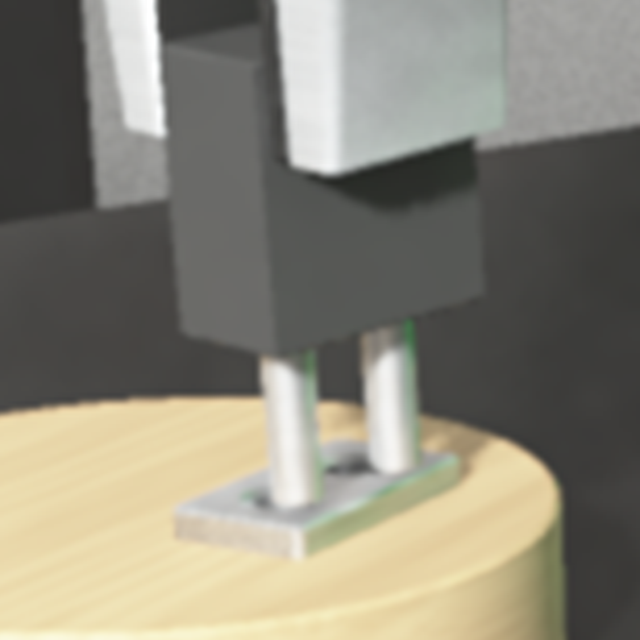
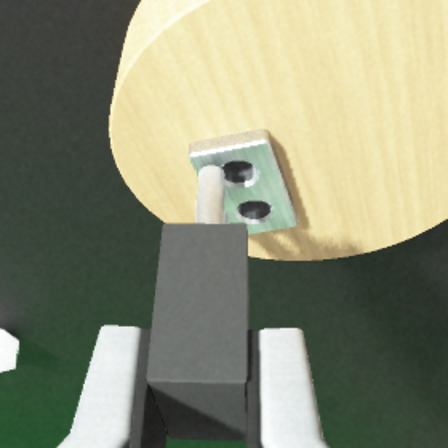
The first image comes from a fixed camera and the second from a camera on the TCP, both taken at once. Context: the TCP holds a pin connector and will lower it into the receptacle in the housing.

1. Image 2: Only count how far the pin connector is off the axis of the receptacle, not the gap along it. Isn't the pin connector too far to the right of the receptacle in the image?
No
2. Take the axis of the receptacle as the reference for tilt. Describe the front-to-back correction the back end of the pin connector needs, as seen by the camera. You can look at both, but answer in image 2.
Leaning away from the camera
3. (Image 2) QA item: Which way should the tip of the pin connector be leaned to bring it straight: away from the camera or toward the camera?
The tip should be leaned 2° toward the camera.
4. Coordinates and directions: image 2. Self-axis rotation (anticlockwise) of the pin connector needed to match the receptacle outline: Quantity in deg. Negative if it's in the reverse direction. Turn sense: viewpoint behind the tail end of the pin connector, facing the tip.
14
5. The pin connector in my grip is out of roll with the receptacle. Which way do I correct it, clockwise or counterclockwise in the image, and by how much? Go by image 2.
Counterclockwise, by 14°.
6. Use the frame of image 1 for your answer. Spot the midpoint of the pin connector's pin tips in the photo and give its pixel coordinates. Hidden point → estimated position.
(348, 479)
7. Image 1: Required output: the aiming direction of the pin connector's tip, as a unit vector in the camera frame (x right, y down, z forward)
[0.00, 0.94, 0.35]
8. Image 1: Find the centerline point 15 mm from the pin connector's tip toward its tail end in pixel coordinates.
(336, 326)
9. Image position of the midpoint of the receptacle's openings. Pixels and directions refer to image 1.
(319, 479)
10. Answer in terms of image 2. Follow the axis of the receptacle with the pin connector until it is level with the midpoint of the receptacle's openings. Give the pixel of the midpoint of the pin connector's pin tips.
(213, 189)
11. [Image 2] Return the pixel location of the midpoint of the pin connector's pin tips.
(213, 196)
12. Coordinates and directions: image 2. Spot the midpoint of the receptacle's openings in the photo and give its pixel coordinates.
(246, 194)
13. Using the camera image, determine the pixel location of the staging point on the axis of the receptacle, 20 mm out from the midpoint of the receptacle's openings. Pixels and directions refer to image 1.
(308, 275)
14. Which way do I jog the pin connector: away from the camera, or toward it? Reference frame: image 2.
away
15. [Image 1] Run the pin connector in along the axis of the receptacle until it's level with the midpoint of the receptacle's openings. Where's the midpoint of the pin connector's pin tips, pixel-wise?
(348, 496)
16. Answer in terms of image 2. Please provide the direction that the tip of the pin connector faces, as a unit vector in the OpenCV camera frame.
[0.00, -0.63, 0.78]
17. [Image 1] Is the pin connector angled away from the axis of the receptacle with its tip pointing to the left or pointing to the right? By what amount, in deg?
1° right
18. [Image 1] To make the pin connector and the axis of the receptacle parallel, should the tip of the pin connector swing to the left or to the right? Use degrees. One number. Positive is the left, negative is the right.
1
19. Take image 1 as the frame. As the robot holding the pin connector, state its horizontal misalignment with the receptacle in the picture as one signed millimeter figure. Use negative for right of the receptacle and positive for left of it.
-2.7 mm
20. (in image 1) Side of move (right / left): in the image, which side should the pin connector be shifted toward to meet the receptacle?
Left
